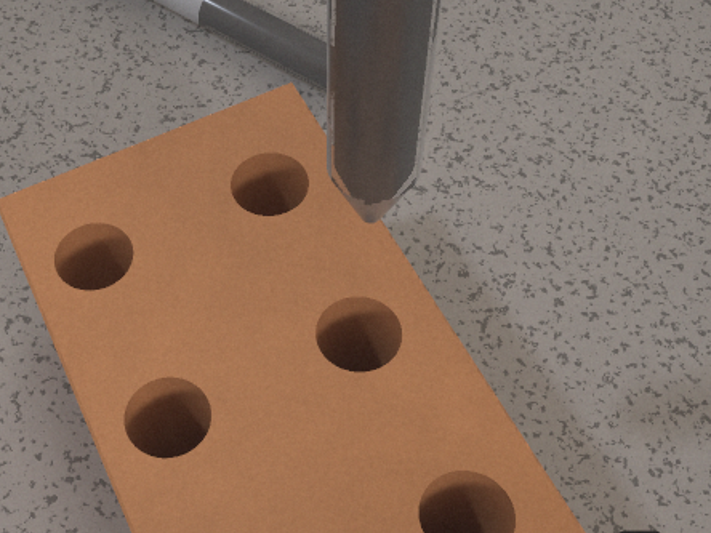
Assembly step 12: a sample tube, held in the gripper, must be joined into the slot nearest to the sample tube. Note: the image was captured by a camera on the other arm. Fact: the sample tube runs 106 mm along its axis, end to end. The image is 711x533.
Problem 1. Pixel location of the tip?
[370, 214]

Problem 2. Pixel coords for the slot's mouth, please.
[358, 333]

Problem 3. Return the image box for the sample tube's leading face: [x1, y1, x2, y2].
[359, 205, 382, 223]

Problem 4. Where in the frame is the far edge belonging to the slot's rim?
[361, 296]

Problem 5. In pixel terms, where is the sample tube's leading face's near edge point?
[370, 223]

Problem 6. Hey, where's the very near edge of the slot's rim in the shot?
[355, 371]

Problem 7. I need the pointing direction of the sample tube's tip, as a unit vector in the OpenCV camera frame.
[0.09, 0.54, 0.84]

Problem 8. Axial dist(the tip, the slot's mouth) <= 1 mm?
no

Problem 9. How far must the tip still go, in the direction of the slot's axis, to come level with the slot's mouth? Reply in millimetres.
34.2 mm

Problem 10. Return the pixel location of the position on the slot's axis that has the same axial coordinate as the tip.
[367, 208]

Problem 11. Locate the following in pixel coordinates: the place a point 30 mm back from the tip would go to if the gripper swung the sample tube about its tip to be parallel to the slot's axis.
[383, 52]

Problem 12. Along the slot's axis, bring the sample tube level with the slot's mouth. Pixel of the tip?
[361, 338]

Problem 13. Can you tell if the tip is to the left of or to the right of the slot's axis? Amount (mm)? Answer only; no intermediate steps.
right, 0.5 mm

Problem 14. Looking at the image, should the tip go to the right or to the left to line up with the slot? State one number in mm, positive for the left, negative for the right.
0.5

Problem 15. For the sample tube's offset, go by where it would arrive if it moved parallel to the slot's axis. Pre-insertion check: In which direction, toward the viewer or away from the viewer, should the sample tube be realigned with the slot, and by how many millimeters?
Away from the viewer, 0.9 mm

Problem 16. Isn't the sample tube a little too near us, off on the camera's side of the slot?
Yes

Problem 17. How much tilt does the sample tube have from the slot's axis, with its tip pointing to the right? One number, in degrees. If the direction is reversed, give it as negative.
0

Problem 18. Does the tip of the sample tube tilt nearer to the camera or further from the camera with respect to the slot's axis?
nearer

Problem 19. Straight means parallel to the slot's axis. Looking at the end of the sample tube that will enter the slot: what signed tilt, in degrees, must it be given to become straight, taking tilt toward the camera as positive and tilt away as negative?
-2°
